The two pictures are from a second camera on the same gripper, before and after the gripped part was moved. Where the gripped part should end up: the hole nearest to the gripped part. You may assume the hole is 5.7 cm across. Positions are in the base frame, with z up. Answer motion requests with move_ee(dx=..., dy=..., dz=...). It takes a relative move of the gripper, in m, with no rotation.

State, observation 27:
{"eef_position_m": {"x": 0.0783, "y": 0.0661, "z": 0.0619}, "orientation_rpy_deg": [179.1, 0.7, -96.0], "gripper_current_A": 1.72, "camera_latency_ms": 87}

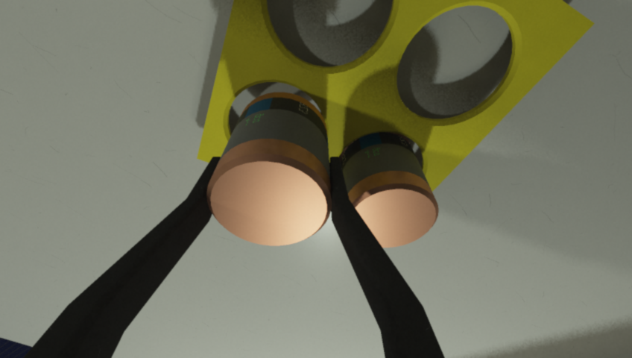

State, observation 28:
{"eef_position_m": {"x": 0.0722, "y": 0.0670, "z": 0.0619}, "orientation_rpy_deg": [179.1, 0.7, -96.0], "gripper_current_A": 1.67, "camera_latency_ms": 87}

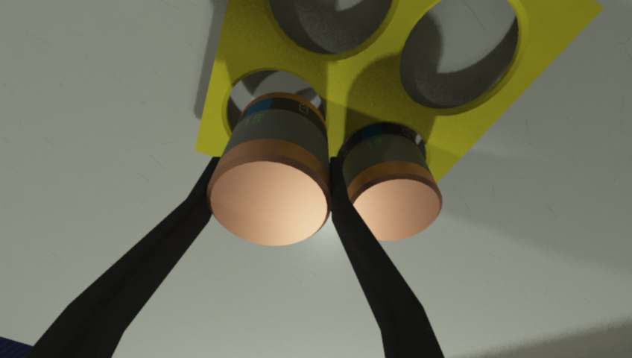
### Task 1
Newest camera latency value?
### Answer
87 ms
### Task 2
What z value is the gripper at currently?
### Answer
0.0619
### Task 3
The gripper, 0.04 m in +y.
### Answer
move_ee(dx=0.0000, dy=0.0400, dz=0.0000)
